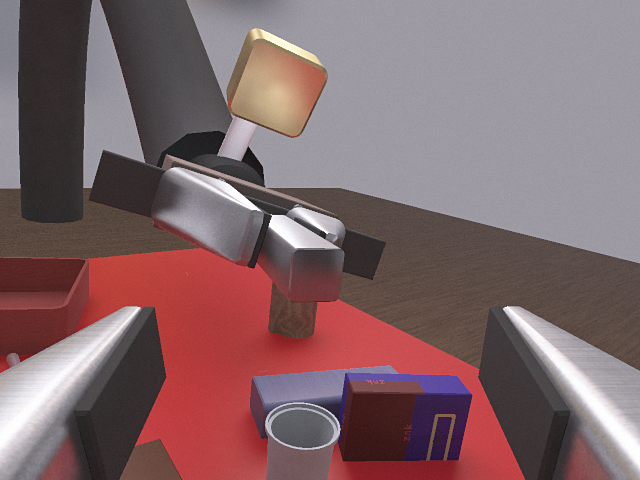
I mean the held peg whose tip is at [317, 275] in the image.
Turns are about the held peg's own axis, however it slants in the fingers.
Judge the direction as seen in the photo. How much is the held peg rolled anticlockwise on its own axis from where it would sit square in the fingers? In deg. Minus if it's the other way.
15
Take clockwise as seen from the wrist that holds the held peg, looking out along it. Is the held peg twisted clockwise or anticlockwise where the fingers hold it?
clockwise
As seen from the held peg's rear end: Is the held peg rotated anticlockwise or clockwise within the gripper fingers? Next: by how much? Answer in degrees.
clockwise, 15°
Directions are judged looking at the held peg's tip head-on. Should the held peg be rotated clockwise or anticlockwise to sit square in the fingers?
clockwise
